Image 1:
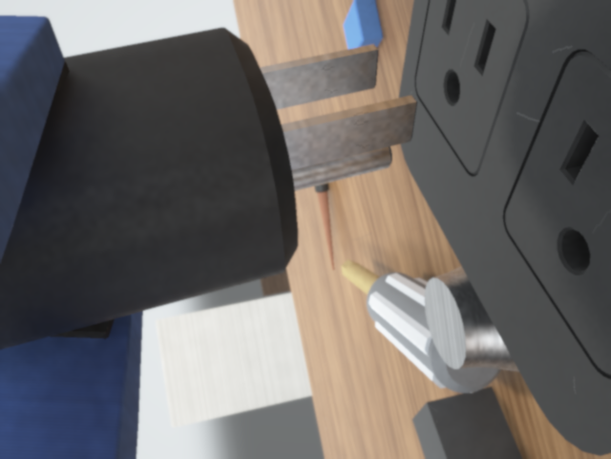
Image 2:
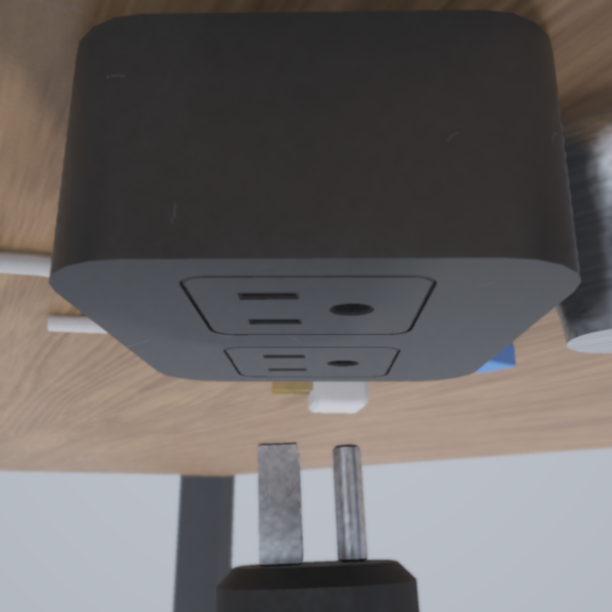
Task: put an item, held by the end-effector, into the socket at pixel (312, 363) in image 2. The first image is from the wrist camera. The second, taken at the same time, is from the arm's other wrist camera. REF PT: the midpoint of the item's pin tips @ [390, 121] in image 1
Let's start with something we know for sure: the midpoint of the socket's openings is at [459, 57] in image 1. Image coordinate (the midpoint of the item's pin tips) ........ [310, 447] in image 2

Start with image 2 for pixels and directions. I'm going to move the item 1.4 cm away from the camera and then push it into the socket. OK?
No. Tilt the item's back end 2.5° left and 3.4° away from the camera, pivoting on its tip. Then make that move, and slide it straight in.
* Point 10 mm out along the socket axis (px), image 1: [402, 64]
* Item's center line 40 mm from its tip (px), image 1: [108, 186]
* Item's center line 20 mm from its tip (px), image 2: [316, 577]
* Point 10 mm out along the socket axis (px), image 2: [312, 415]
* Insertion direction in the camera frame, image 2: [0.00, -0.96, 0.28]
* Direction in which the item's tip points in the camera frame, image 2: [-0.04, -0.94, 0.34]
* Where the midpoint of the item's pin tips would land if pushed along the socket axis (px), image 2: [311, 347]
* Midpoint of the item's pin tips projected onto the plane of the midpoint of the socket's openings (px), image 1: [498, 104]
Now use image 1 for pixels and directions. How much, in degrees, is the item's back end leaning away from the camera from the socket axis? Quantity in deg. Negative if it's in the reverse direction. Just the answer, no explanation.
-1.3
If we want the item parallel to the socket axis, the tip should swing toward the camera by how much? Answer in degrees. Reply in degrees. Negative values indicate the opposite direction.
1.3
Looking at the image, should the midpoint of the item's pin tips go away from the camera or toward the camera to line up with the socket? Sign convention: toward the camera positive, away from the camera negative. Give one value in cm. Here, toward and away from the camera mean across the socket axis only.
-1.1
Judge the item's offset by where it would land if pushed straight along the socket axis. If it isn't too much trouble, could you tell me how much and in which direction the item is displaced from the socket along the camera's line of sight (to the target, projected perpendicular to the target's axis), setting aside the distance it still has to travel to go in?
11 mm toward the camera
